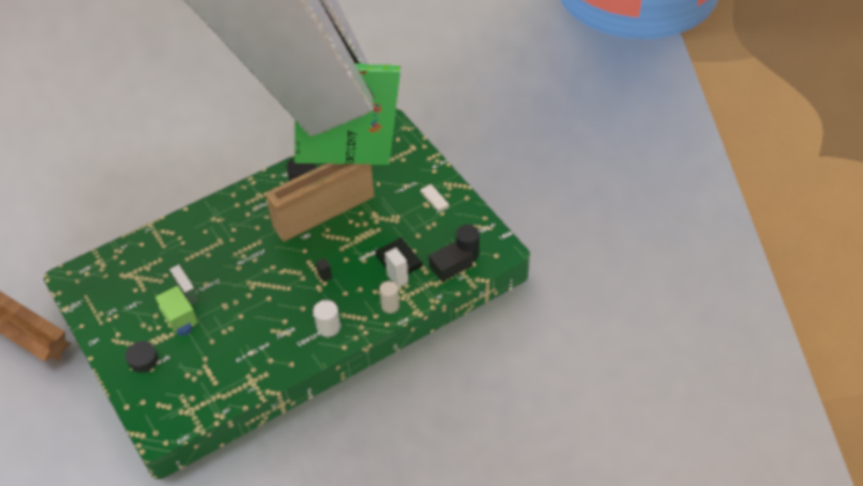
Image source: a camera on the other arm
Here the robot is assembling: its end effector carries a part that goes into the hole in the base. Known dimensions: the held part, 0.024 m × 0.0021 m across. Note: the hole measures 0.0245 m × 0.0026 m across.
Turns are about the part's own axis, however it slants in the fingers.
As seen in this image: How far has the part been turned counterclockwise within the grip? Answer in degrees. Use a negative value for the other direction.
1
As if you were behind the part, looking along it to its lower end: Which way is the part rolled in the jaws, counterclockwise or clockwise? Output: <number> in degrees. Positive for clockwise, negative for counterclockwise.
-1
